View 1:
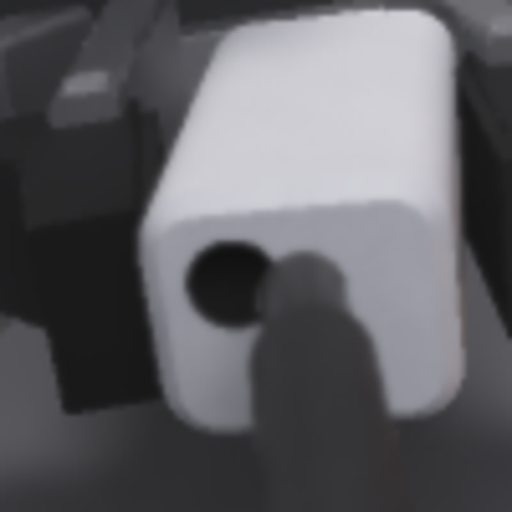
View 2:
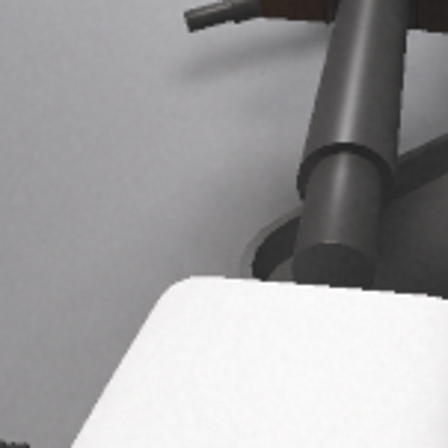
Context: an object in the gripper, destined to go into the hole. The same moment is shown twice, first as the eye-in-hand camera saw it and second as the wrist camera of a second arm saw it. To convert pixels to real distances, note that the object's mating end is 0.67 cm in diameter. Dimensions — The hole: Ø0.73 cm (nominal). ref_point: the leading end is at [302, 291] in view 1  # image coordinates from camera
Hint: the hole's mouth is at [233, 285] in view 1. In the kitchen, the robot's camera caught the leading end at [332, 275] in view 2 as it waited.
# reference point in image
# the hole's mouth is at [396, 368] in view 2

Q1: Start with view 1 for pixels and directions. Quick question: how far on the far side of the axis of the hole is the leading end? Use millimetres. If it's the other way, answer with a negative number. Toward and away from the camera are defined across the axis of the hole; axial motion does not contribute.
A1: -4
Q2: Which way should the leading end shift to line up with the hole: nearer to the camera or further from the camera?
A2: Further
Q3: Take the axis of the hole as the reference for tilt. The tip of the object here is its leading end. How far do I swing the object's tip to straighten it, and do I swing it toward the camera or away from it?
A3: 5°, toward the camera
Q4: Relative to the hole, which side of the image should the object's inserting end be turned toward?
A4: Right
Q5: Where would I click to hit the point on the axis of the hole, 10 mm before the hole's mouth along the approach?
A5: [219, 342]
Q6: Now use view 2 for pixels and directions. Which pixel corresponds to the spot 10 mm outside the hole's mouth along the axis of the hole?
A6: [418, 291]
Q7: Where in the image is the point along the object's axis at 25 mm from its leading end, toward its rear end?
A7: [355, 125]
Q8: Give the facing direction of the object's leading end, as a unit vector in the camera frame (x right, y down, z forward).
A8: [-0.03, 0.68, -0.73]
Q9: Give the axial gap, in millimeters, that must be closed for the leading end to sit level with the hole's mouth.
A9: 8 mm
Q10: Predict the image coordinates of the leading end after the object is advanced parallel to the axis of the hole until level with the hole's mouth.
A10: [308, 333]
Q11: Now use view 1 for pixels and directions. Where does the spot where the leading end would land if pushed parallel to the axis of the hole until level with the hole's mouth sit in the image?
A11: [310, 250]
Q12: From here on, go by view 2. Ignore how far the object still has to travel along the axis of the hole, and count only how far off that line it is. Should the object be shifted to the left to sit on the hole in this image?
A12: No
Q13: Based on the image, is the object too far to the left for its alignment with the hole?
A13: Yes
